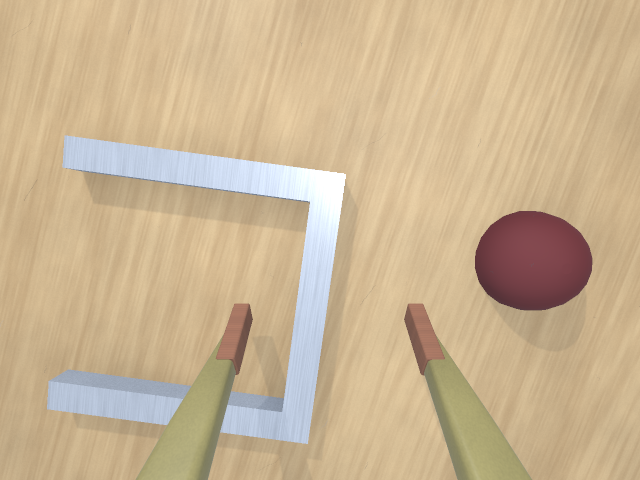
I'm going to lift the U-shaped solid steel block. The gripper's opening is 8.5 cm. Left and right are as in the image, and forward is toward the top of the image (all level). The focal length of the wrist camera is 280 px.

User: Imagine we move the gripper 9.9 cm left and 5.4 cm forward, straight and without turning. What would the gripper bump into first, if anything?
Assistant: The U-shaped solid steel block

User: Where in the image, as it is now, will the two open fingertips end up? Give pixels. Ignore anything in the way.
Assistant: [66, 213] and [223, 213]
